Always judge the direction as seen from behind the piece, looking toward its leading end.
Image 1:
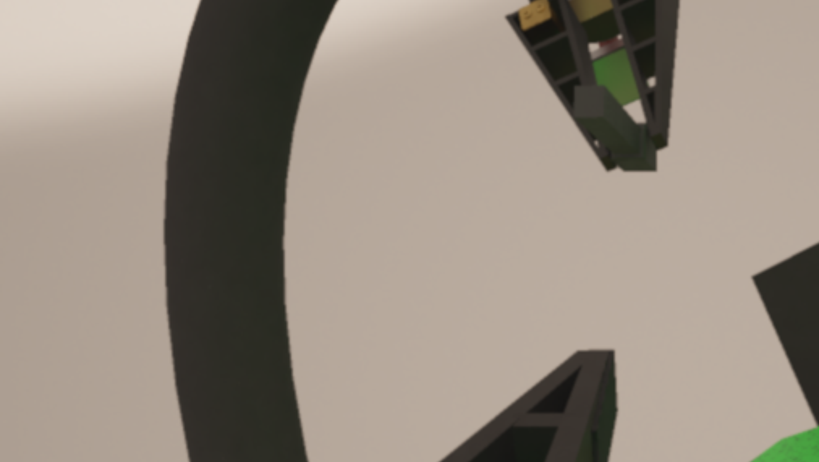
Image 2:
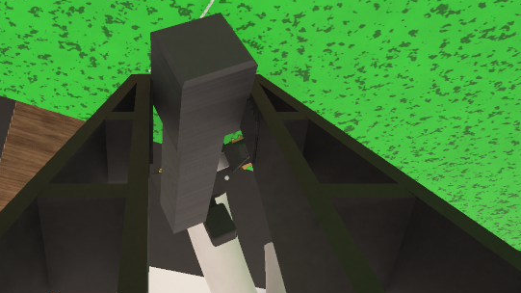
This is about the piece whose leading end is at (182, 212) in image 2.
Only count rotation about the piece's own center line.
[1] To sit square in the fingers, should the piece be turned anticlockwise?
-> No
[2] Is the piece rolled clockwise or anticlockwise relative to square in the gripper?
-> Anticlockwise
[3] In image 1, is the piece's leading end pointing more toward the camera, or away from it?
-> Toward
